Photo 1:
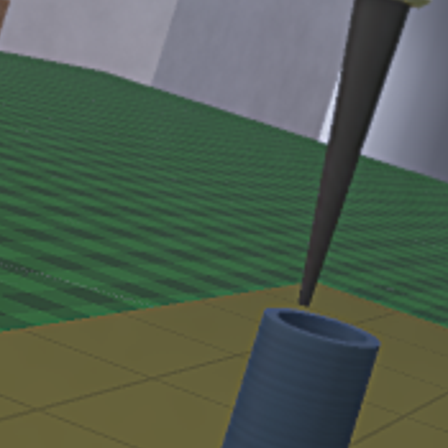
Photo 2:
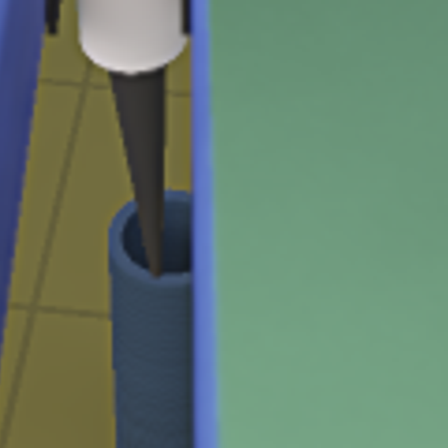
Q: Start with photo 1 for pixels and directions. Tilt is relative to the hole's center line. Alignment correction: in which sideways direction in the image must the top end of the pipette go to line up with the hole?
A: Right

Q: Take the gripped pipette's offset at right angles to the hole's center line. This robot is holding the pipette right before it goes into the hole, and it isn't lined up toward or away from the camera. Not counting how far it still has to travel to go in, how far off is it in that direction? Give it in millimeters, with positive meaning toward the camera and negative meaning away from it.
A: +7.7 mm

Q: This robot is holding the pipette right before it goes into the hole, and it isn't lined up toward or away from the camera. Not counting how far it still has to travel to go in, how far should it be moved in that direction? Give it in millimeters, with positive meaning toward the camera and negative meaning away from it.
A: -7.7 mm

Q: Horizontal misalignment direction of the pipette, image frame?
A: left

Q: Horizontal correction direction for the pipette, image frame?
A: right
